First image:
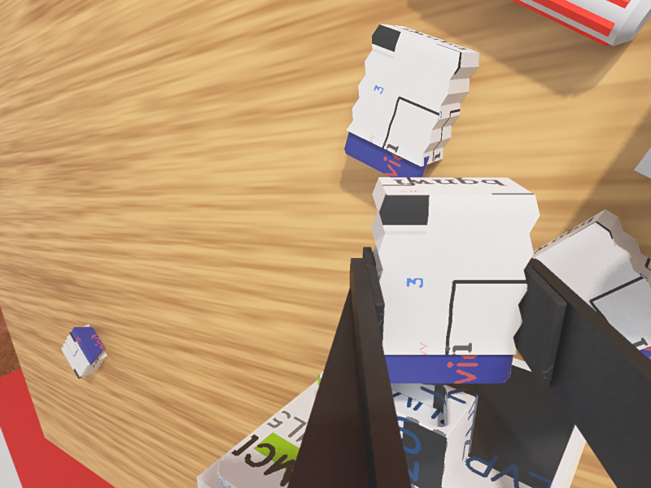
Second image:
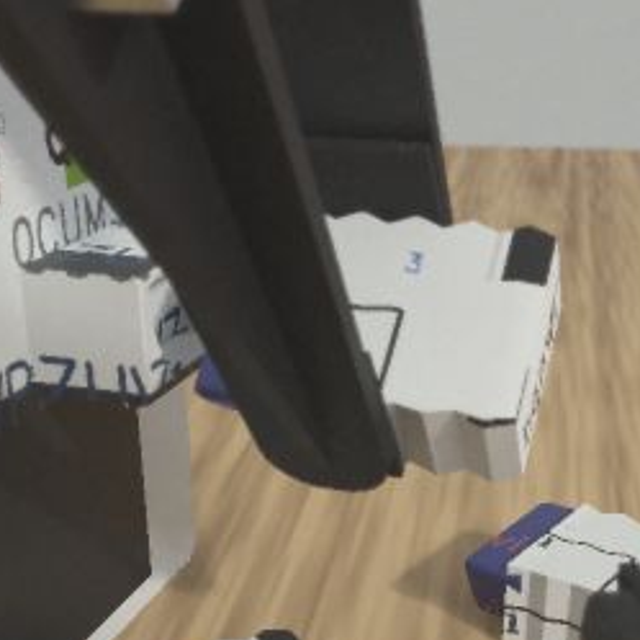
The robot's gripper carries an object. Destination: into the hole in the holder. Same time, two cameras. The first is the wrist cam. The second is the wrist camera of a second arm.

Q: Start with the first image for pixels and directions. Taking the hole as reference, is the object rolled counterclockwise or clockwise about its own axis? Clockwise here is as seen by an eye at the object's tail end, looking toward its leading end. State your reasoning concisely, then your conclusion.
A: Across its leading end, its midline runs from (372, 366) to (496, 366)
Matched to the hole, that would run from (381, 346) to (495, 390)
So it's rolled about 37° counterclockwise
Answer: counterclockwise

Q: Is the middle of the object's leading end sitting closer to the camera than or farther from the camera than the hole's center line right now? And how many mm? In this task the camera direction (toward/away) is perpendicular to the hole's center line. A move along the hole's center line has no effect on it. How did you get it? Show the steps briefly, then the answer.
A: The first image: leading end at (434, 366), hole at (395, 383)
The second image: leading end at (236, 325), hole at (199, 308)
Let g be the gap along the axis, d the offset away from the first image's camera, and s the offset to the right in the first image
s ≈ 10.5 mm
In the first image it looks 5.6 mm out along the axis: 0.8 g + 0.6 d - 0.03 s = 5.6
In the second image it looks 2.1 mm across the axis (down is positive): 0.74 d + 0.68 s = 2.1
Solving: g = 12.5 mm, d = -6.8 mm
Answer: closer, 6.8 mm

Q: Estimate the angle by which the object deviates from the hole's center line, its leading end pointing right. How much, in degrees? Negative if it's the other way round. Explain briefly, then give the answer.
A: Leading end at (434, 366)
50 mm back along its center line: (451, 189)
If it were straight, that would be at (451, 190)
The difference has a component of 0.4 px left
At about 4.32 px/mm, that's 0.4 / 4.32 = 0.1 mm
Its tail end leans asin(0.1 / 50) = 0° that way
Answer: 0

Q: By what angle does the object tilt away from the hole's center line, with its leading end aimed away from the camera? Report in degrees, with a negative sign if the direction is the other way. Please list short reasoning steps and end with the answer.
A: If it were straight, the object would be seen about 55° from end-on
It's seen about 56° from end-on
Its tail end leans 56 - 55 = 1° farther from the camera, so its leading end points closer to the camera
Answer: -1

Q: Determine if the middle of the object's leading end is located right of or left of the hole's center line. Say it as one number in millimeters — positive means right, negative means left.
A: 10.5
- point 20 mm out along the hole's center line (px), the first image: (399, 326)
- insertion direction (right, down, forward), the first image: [0.00, 0.93, 0.36]
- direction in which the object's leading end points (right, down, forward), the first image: [0.00, 0.94, 0.35]
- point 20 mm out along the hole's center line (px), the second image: (304, 318)
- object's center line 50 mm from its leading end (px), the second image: (533, 357)
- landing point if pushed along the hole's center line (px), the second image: (168, 318)
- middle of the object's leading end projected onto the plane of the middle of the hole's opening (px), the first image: (430, 403)

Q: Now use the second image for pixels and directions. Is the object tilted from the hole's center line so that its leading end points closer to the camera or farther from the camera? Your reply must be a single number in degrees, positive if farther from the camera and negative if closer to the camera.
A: -1
